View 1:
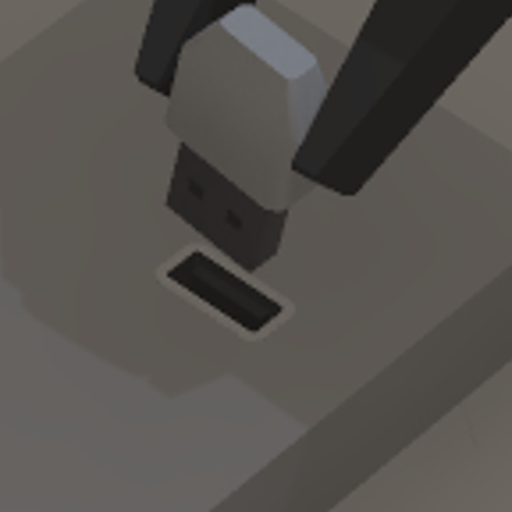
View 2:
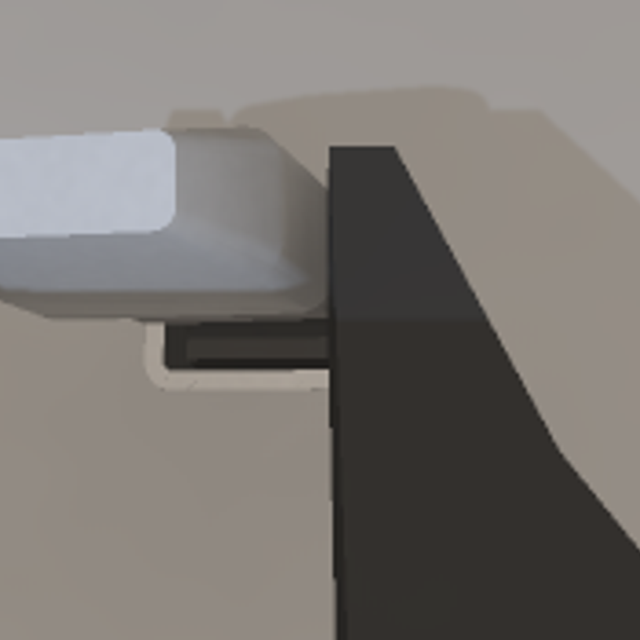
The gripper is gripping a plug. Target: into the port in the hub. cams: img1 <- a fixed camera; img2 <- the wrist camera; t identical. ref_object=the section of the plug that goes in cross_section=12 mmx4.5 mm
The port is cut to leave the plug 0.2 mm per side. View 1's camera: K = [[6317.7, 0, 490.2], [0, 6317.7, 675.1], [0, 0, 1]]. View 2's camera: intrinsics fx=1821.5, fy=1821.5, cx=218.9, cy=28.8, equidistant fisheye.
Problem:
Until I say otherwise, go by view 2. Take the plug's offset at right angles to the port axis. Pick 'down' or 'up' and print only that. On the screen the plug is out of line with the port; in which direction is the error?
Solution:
up

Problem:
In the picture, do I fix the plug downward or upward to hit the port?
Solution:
Fix it downward in the picture.

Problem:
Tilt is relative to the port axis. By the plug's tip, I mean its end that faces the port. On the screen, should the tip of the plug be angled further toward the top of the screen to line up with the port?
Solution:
No

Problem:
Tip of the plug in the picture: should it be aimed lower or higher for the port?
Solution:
lower

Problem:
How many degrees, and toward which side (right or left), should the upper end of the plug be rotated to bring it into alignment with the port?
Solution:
9° to the right

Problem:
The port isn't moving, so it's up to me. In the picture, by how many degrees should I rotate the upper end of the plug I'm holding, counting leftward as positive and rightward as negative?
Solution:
-9°
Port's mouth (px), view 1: (225,291)
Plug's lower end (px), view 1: (220,229)
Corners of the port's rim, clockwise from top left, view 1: (164,274), (196,249), (285,309), (253,334)
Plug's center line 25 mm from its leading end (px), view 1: (261,70)
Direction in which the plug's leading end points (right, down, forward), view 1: [-0.19, 0.58, 0.79]
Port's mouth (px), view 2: (260,332)
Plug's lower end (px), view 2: (240,283)
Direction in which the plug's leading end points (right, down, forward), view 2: [0.27, 0.28, 0.92]
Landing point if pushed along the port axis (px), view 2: (256,314)
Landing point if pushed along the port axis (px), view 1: (219,299)
